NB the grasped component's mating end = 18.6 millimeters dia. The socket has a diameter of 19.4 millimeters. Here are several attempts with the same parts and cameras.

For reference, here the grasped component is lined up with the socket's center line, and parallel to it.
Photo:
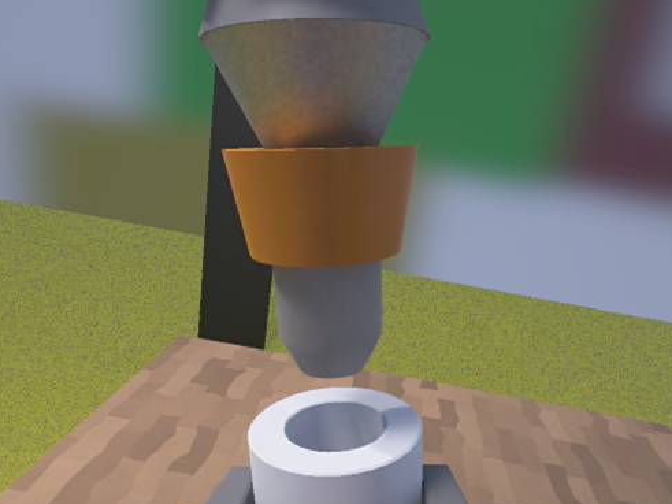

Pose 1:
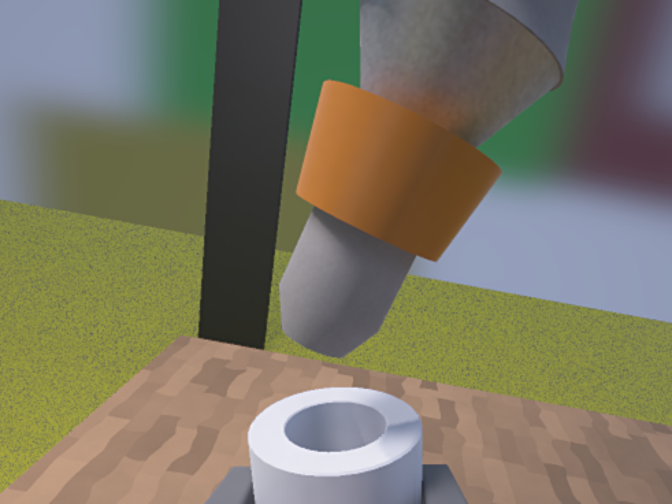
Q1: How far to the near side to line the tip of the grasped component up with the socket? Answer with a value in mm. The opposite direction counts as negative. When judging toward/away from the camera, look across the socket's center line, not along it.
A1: -3.8

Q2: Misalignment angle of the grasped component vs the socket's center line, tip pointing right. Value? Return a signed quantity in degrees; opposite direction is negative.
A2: -27

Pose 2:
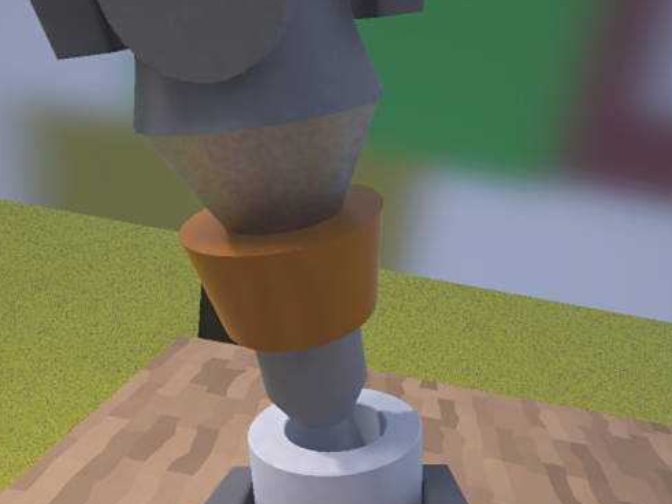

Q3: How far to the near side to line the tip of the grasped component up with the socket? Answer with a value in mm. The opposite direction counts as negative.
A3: -0.2

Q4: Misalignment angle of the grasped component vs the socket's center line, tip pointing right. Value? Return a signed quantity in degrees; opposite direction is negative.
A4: 6
